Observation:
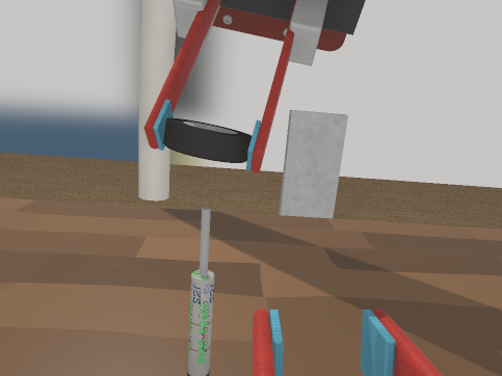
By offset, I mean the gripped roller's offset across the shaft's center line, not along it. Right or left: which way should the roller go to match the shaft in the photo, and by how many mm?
Right, 1.0 mm

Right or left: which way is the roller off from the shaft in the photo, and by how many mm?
Left, 1.0 mm

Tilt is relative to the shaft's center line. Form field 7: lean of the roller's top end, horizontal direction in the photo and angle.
Right, 7°
